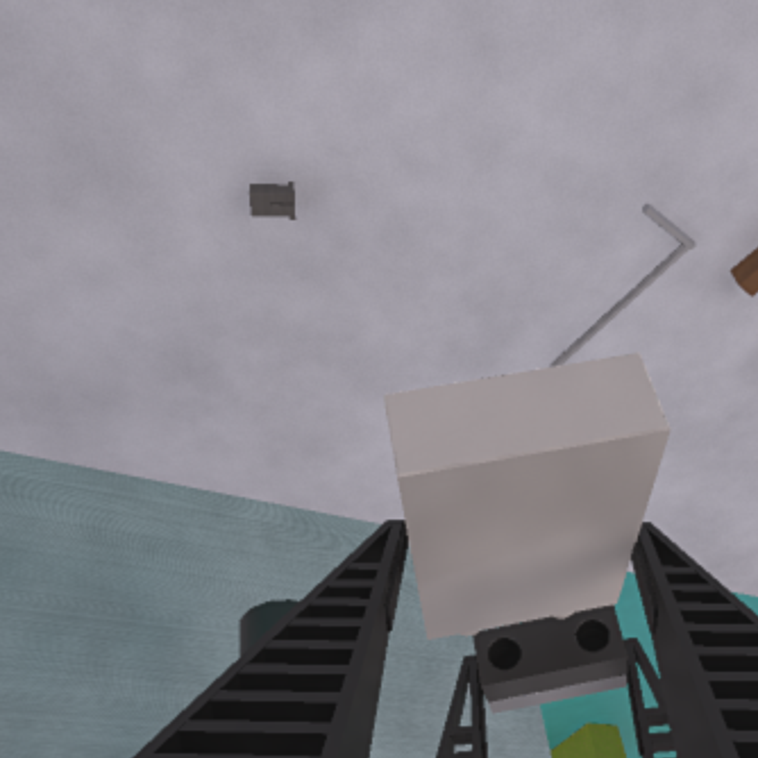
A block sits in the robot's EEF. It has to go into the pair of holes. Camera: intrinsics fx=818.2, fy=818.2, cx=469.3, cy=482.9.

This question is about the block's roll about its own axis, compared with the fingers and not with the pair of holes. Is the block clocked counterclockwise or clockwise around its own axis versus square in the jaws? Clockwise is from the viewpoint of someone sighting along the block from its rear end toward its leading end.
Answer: Counterclockwise

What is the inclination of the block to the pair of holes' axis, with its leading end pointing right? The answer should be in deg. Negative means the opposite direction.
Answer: -7

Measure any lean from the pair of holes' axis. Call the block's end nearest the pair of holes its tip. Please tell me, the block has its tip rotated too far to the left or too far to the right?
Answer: Too far to the left.

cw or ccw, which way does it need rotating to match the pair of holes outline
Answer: cw

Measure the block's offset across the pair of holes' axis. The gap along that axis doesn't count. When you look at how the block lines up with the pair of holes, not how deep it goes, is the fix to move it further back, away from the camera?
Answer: No

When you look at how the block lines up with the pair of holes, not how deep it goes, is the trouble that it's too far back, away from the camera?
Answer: Yes

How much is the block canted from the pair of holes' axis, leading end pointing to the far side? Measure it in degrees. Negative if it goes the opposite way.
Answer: 0
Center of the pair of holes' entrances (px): [548, 644]
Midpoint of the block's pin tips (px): [513, 612]
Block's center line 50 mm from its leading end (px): [519, 500]
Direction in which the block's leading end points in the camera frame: [0.03, 0.53, 0.85]
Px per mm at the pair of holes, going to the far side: 4.0
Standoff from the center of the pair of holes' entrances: 13.3 mm
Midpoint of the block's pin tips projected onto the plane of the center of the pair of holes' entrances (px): [519, 633]
